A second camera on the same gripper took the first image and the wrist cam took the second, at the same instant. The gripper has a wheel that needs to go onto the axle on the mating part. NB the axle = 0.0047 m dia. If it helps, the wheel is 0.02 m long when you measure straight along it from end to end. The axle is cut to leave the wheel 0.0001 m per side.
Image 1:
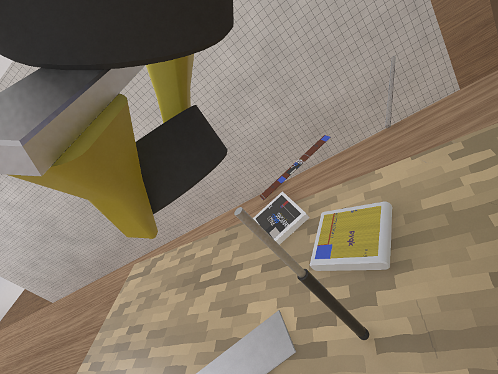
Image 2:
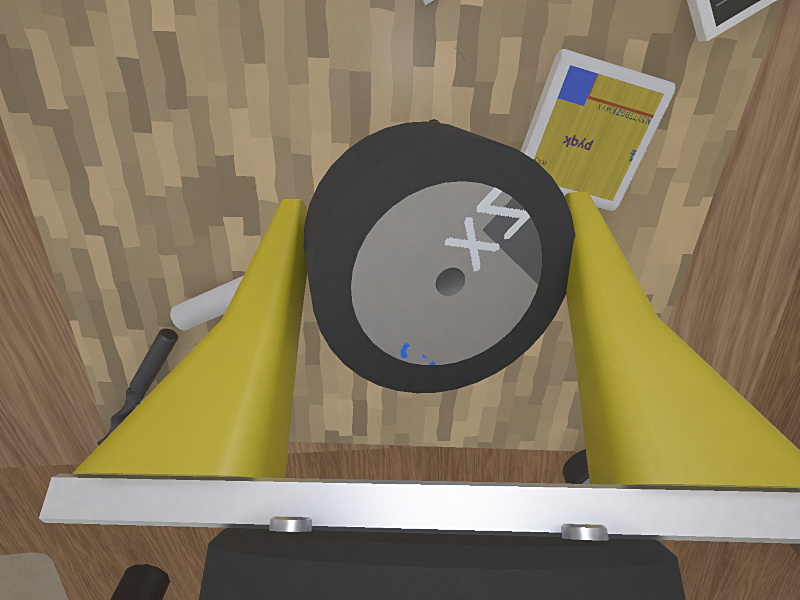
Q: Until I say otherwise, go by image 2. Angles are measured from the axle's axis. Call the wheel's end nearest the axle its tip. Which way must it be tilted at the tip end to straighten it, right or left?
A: right
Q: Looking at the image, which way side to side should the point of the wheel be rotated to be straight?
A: Right
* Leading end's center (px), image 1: (180, 185)
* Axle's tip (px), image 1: (238, 211)
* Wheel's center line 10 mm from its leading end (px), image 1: (163, 163)
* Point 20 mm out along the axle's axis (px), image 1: (208, 182)
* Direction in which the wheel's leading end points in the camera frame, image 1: [0.56, 0.79, 0.27]
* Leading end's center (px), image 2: (416, 239)
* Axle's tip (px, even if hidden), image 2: (466, 195)
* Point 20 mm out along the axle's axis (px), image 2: (477, 219)
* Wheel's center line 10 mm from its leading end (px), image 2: (432, 258)
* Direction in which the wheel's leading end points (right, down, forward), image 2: [-0.24, -0.45, 0.86]
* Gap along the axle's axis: 31.3 mm
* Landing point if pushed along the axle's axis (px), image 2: (413, 197)
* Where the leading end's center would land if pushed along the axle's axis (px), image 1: (233, 233)
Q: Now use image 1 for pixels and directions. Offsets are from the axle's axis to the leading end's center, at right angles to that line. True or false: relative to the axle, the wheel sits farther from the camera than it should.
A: False
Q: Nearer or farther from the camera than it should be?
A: nearer
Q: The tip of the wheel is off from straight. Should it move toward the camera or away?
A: away
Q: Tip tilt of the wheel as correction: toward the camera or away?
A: As correction, the tip should be tilted 11° away from the camera.
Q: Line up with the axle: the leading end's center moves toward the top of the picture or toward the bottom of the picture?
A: Up
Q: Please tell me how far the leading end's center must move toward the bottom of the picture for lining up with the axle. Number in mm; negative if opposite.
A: -8.4
